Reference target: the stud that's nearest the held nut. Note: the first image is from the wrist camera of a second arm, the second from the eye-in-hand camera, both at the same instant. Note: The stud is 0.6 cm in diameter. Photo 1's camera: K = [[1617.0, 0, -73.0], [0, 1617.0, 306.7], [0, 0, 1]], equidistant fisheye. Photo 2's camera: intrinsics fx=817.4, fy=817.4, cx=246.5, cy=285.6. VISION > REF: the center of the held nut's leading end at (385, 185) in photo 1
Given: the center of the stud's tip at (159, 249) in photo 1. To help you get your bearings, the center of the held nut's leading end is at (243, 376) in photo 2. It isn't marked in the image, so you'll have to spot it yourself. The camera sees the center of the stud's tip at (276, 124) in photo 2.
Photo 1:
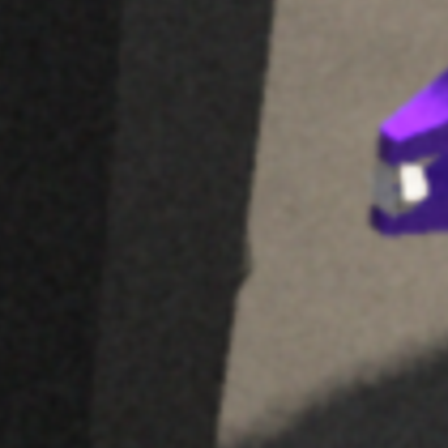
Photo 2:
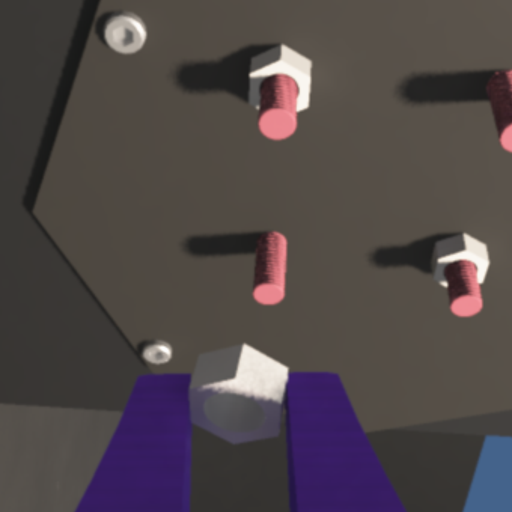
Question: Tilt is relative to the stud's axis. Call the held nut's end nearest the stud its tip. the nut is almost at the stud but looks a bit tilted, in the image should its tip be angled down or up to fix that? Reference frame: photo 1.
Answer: its tip should be angled down.
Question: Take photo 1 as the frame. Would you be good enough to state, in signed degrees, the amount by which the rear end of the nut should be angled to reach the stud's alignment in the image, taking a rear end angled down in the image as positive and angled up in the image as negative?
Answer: -7°
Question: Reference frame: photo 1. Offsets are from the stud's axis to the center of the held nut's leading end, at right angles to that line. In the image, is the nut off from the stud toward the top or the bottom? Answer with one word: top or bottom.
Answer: bottom
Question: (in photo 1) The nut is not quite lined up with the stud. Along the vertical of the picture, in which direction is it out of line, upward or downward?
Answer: Downward
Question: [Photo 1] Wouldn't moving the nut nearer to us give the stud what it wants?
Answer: No
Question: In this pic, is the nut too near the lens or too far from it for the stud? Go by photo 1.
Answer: Too near
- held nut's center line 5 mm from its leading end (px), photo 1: (404, 181)
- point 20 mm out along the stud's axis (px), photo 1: (251, 216)
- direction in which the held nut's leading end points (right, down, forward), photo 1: [-0.88, 0.18, -0.45]
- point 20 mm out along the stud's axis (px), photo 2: (270, 210)
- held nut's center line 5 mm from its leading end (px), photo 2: (234, 412)
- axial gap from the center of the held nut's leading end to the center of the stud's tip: 50.4 mm
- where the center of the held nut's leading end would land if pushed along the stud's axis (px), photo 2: (266, 109)
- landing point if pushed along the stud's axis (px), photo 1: (168, 265)
